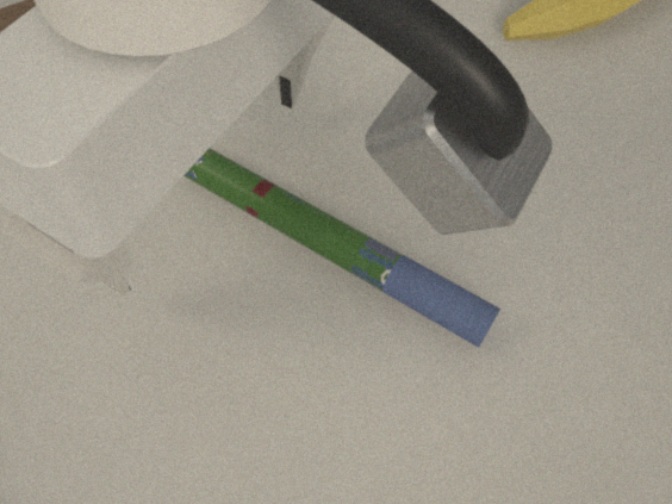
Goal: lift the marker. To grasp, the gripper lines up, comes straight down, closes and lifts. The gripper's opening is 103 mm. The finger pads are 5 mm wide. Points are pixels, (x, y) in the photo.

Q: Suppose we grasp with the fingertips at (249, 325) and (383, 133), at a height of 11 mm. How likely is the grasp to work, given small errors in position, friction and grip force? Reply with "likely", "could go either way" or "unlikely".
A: could go either way
